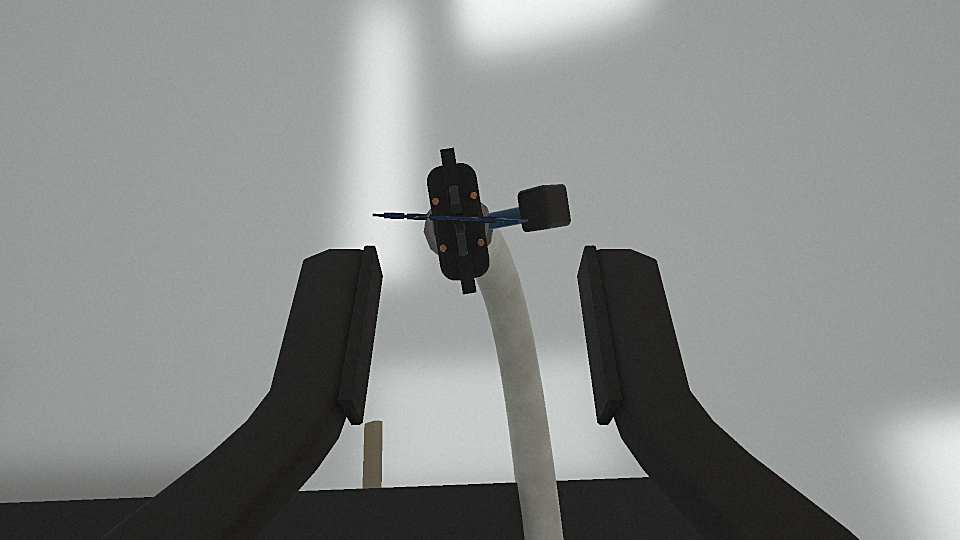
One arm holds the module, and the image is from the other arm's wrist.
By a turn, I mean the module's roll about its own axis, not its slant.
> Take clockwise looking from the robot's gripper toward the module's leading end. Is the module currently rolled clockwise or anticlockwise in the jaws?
Anticlockwise
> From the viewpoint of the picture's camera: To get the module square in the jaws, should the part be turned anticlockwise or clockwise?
Anticlockwise
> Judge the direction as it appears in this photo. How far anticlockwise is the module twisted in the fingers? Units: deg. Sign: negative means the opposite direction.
-12
